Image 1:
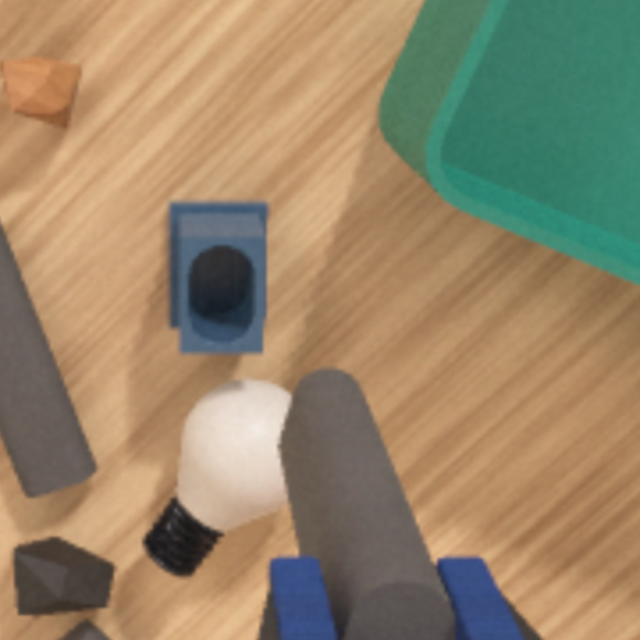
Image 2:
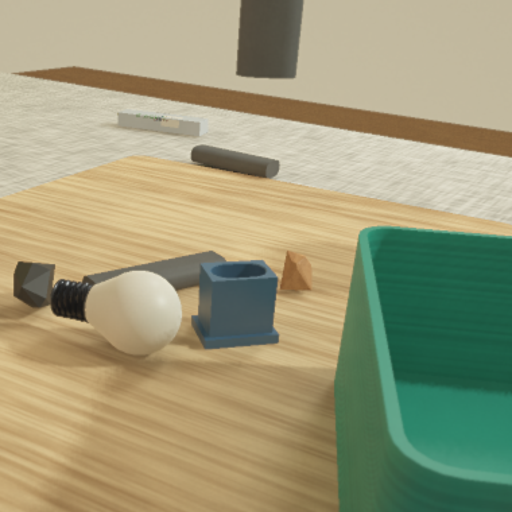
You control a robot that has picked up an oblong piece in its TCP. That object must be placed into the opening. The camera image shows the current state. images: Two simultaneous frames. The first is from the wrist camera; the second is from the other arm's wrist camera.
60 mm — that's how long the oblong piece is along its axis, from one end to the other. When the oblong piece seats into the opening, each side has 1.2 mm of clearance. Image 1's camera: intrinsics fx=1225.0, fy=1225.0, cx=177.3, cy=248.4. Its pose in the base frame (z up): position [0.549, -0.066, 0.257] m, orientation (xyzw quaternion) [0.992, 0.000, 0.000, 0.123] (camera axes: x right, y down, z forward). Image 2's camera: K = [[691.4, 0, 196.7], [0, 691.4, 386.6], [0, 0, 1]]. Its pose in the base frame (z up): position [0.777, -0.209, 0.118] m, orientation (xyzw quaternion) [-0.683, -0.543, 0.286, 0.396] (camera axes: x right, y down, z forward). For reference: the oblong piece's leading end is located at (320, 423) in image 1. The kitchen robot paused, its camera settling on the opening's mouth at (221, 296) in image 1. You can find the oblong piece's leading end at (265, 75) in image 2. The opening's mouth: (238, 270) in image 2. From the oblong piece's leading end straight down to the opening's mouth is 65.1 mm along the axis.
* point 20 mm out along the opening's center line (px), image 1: (225, 327)
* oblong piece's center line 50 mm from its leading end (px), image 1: (374, 604)
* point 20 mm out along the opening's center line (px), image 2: (242, 214)
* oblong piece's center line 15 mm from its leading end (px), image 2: (270, 17)
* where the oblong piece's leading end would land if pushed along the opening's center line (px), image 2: (248, 283)
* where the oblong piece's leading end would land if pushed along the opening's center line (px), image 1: (283, 297)
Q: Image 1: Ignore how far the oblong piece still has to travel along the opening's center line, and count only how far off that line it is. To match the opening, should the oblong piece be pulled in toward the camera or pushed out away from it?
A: Pulled in
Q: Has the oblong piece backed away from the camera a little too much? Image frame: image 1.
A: Yes
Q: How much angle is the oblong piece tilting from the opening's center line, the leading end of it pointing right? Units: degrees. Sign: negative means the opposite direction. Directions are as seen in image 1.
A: 0
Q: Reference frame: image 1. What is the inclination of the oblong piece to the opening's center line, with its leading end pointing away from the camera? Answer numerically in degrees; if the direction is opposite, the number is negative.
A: 0
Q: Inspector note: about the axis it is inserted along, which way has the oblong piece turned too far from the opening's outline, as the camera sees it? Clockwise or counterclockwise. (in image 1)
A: clockwise
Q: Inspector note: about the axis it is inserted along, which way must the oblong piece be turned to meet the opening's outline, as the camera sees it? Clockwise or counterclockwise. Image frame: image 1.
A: counterclockwise
